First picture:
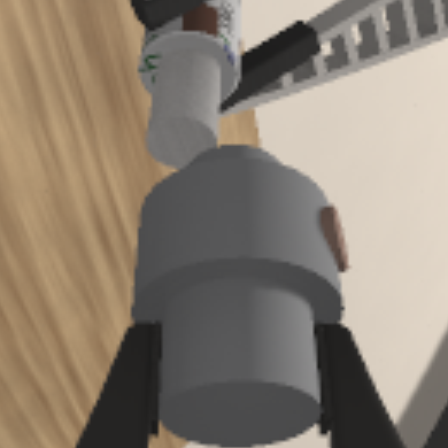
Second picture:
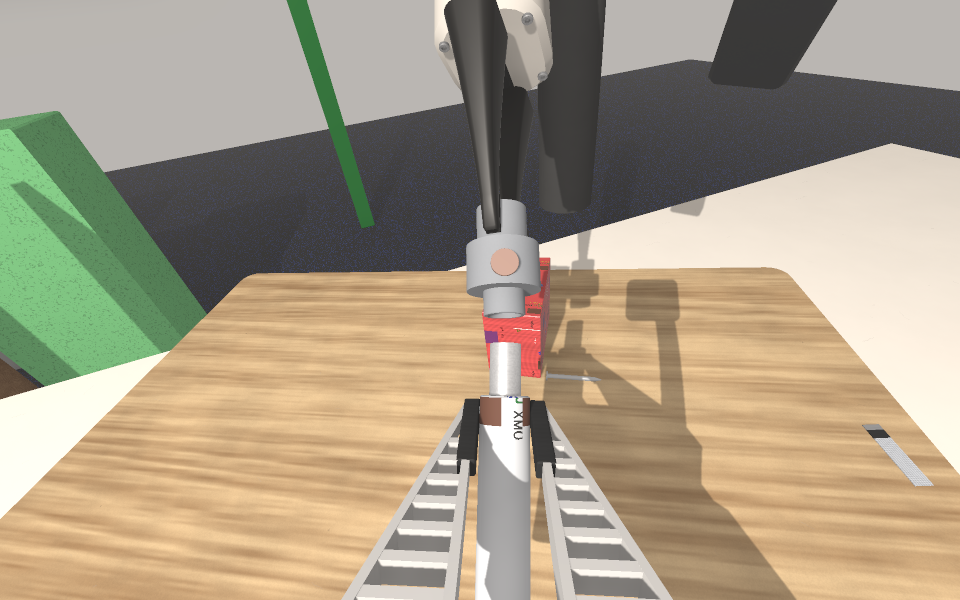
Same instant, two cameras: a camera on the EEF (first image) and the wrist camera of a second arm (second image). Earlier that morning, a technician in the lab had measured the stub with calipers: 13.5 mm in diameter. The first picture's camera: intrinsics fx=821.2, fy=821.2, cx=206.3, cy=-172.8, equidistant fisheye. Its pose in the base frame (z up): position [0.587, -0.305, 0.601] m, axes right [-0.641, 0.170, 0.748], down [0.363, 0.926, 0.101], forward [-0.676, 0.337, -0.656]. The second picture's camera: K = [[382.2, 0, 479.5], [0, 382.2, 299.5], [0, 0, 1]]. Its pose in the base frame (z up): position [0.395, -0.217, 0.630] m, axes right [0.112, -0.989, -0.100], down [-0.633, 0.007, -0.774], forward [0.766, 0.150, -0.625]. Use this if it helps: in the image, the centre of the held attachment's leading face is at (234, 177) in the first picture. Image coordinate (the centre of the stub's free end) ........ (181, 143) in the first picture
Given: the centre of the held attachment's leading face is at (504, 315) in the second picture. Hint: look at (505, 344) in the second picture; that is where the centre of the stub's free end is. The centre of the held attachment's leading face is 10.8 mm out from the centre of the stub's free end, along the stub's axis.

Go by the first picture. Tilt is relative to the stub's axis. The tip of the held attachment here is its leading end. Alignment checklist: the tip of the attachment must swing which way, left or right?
right

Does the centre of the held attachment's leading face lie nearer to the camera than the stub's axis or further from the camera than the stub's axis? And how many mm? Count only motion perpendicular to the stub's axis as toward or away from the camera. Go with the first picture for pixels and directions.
Nearer, 2.4 mm

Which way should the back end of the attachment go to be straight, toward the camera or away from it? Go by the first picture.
Toward the camera, by 2°.

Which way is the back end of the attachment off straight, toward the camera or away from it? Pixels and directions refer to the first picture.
Away from the camera, by 2°.
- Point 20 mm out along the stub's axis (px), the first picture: (173, 221)
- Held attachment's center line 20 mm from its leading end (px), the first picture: (236, 266)
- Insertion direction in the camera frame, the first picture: [0.04, -0.35, 0.94]
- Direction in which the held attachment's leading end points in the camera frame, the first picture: [0.01, -0.38, 0.92]
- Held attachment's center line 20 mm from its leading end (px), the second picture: (503, 269)
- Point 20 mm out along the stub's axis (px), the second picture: (506, 299)
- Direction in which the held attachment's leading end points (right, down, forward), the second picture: [0.02, 0.98, -0.19]
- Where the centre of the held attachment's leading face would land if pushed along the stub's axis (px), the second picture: (504, 341)
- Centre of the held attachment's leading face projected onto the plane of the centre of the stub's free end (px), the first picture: (235, 137)

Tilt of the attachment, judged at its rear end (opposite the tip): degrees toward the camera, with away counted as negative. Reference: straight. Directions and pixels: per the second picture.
2°

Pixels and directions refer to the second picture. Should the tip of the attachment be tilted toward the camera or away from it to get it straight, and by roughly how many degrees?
Toward the camera, 2°
